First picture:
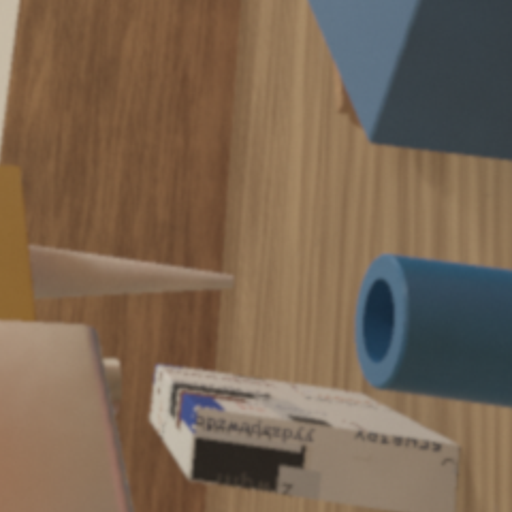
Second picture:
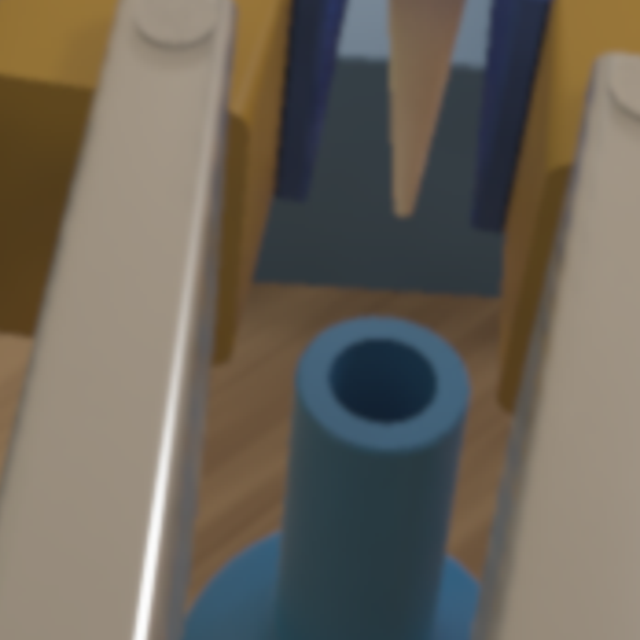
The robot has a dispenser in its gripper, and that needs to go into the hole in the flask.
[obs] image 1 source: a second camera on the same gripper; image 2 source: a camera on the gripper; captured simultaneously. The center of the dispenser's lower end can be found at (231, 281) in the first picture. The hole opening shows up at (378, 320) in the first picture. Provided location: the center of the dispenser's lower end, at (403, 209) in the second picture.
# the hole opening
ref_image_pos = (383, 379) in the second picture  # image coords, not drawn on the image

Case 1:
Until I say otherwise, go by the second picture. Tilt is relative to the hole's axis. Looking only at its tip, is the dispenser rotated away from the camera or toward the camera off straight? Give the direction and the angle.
Away from the camera, 6°

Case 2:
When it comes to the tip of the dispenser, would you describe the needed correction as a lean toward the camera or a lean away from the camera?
Toward

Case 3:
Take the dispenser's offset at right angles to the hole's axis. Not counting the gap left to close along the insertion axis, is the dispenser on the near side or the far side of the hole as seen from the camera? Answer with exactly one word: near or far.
far

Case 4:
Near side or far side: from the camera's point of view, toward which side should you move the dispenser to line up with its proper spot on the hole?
Near side

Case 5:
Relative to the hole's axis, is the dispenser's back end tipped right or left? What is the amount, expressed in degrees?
0 degrees
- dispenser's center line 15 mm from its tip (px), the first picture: (118, 276)
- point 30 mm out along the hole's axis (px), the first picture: (142, 288)
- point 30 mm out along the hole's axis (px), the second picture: (413, 130)
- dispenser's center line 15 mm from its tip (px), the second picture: (416, 90)
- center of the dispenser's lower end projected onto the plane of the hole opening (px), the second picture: (386, 353)
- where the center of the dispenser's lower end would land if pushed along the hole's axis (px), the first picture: (372, 300)

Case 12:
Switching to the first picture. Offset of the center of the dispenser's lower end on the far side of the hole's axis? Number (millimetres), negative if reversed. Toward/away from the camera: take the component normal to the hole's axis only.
2.4

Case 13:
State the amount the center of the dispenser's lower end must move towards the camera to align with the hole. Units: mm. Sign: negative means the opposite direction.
2.4
